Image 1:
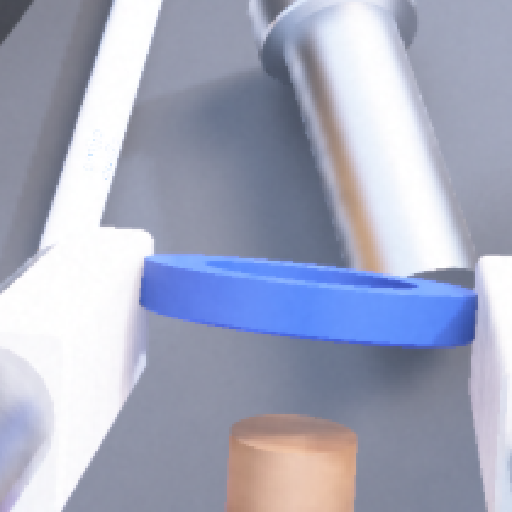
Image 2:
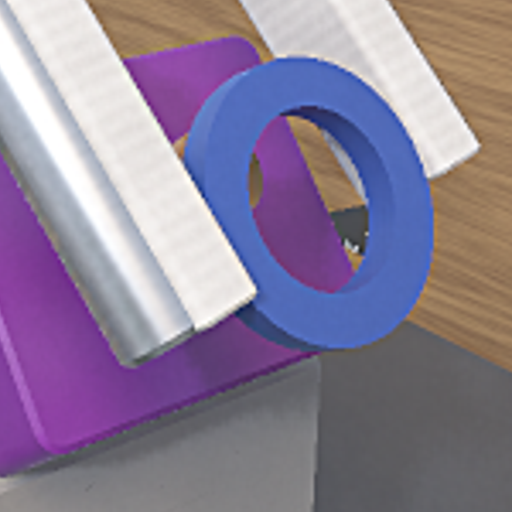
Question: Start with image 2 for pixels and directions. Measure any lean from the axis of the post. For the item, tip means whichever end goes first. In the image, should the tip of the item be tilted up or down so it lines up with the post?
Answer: down
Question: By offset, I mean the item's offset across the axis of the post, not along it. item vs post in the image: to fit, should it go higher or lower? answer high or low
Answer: high
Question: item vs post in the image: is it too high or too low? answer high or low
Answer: low
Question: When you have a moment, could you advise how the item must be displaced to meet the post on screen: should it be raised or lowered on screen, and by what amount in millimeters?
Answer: Raised, 7.8 mm
